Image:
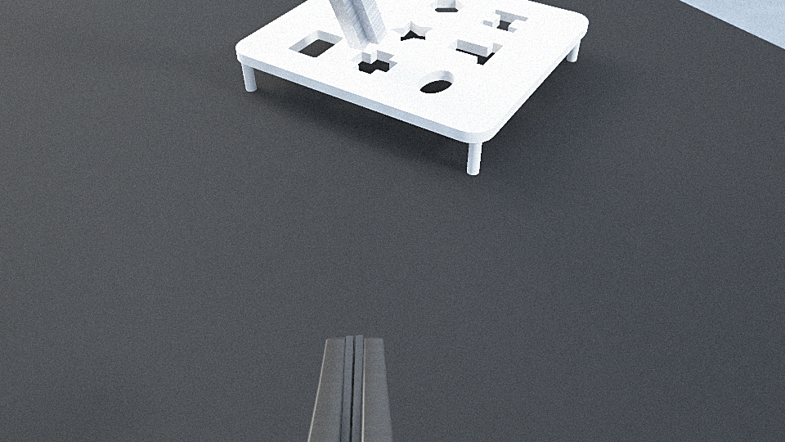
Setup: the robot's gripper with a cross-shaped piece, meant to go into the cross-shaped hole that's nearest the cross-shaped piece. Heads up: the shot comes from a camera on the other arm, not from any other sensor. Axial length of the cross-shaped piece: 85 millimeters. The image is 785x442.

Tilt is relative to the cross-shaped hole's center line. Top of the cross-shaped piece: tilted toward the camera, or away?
Toward
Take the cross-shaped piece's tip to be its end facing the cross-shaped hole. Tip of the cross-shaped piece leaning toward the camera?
No
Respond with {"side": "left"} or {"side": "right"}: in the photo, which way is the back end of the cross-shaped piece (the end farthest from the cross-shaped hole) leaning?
{"side": "left"}
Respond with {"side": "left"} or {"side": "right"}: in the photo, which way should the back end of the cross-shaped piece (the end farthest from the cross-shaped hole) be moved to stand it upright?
{"side": "right"}
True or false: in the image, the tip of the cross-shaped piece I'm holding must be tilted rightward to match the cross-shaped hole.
False
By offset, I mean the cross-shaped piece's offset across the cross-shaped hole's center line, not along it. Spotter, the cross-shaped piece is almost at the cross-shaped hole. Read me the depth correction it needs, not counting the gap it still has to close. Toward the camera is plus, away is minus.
+1 mm
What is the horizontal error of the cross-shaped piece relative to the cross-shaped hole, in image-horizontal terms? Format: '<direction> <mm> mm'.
left 3 mm
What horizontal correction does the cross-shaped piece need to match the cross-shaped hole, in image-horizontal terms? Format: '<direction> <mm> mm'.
right 3 mm
